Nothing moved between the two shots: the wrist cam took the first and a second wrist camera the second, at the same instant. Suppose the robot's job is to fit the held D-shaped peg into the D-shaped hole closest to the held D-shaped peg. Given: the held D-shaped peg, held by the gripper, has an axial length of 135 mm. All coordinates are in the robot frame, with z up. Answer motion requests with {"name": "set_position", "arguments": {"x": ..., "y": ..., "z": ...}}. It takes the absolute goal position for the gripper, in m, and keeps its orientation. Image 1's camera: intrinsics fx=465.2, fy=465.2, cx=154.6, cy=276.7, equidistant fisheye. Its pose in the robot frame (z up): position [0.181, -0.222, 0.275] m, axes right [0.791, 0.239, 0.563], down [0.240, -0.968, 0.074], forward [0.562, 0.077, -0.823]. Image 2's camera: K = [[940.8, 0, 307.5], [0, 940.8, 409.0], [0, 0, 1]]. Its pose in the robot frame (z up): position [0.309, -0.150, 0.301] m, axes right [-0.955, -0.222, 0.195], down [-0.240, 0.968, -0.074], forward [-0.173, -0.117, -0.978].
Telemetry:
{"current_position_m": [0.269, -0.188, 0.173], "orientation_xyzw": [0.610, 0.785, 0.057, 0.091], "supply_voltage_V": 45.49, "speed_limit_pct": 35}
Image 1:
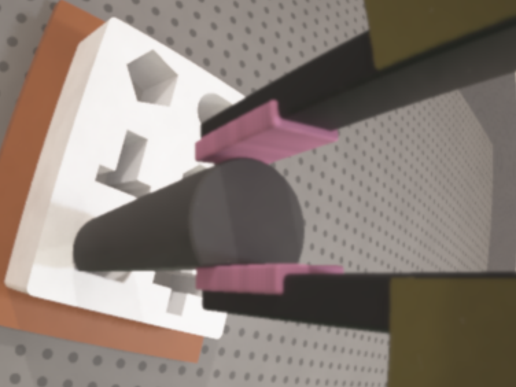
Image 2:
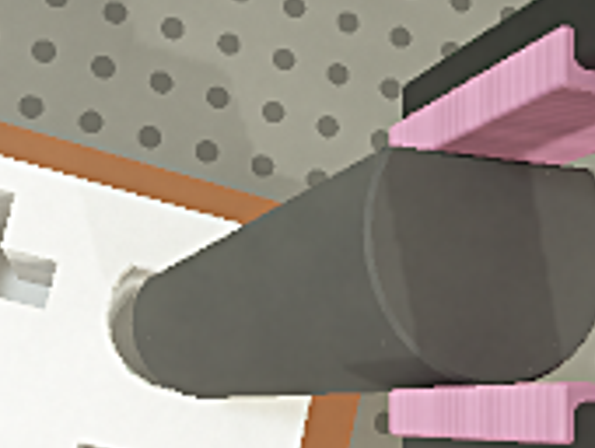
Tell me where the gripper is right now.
[0.269, -0.188, 0.173]
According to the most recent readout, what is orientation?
[0.610, 0.785, 0.057, 0.091]
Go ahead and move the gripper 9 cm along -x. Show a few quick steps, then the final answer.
Now at [0.269, -0.188, 0.173]
Move by [-0.090, 0.000, 0.000]
x: 0.269 - 0.090 = 0.179
y: -0.188 + 0.000 = -0.188
z: 0.173 + 0.000 = 0.173
Final answer: {"name": "set_position", "arguments": {"x": 0.179, "y": -0.188, "z": 0.173}}
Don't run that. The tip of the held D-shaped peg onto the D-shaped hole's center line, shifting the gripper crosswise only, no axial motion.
{"name": "set_position", "arguments": {"x": 0.275, "y": -0.190, "z": 0.173}}
